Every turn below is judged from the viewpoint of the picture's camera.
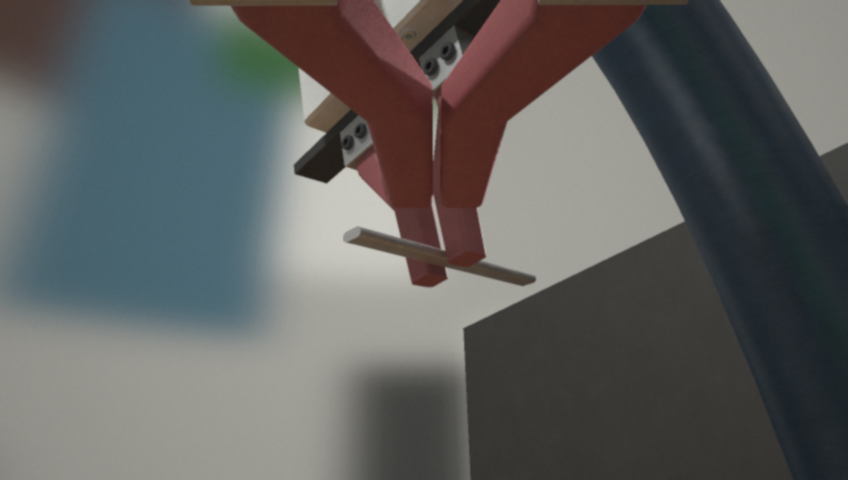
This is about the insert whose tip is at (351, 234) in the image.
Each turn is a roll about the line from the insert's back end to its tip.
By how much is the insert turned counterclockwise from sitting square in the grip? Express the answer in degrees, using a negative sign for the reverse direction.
-7

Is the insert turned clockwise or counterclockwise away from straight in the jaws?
Clockwise

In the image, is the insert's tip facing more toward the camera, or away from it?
Toward
